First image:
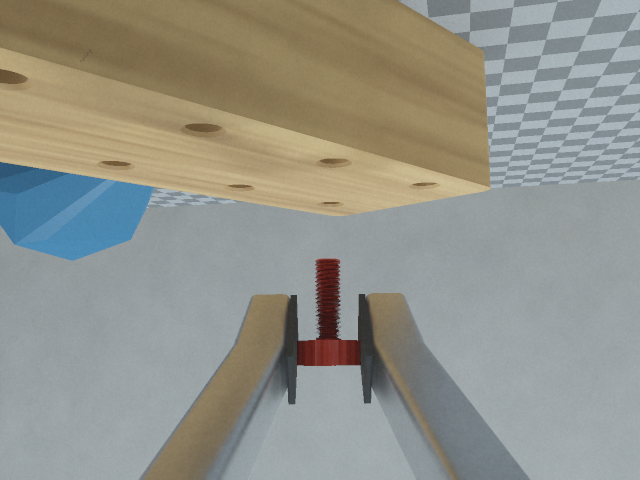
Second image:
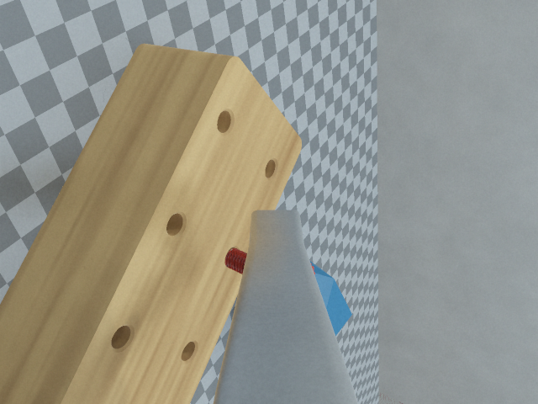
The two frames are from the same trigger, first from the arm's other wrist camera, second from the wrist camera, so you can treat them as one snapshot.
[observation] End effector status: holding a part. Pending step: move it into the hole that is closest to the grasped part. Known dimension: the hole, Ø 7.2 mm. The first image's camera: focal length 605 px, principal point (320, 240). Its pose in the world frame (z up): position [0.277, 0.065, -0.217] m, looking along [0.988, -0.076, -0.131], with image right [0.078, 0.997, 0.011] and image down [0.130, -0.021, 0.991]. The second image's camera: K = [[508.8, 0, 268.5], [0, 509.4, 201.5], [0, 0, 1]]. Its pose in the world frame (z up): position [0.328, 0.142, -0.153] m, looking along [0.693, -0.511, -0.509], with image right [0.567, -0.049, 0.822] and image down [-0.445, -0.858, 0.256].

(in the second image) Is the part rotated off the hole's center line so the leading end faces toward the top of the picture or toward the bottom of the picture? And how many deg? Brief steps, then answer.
Leading end at (231, 257)
10 mm back along its center line: (258, 270)
If it were straight, that would be at (260, 269)
The difference has a component of 1.5 px toward the bottom of the picture
At about 3.72 px/mm, that's 1.5 / 3.72 = 0.4 mm
Its rear end leans asin(0.4 / 10) = 2° that way, so its leading end points toward the top of the picture
Answer: up, 2°
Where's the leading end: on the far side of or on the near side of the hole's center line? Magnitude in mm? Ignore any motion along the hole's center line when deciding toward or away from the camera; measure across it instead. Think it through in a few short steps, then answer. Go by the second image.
The second image: leading end at (231, 257), hole at (176, 225)
The first image: leading end at (327, 260), hole at (333, 163)
Let g be the gap along the axis, d the offset away from the second image's camera, and s the offset downward in the second image
s ≈ 2.9 mm
In the second image it looks 17.5 mm out along the axis: 0.77 g + 0.63 d - 0.01 s = 17.5
In the first image it looks -1.7 mm across the axis (right is positive): -0.66 d - 0.75 s = -1.7
Solving: g = 23.4 mm, d = -0.7 mm
Answer: near side, 0.7 mm
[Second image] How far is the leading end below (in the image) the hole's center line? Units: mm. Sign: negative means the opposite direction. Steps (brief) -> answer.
Leading end at (231, 257), hole at (176, 225)
Gap along the axis ≈ 23.3 mm
Pushed straight in, it lands at (171, 233)
Its miss has a component of 9.7 px toward the bottom of the picture
Scale that way ≈ 3.3 px/mm
Offset = 9.7 / 3.3 = 2.9 mm
Answer: 2.9
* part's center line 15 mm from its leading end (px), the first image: (328, 326)
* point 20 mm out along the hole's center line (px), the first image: (334, 247)
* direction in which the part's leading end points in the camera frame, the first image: [-0.01, -0.98, 0.19]
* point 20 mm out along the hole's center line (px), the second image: (227, 244)
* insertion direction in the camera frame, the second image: [-0.82, -0.26, 0.51]
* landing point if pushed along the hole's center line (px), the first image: (326, 160)
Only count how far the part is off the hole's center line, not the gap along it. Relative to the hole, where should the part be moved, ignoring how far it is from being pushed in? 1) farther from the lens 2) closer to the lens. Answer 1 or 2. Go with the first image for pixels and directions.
1
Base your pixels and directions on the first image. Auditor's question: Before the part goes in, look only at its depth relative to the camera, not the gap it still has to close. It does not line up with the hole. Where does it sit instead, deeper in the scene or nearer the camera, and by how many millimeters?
Nearer the camera, 2.5 mm
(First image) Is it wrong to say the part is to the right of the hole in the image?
Yes
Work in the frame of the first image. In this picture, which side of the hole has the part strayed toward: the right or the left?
It has strayed toward the left.
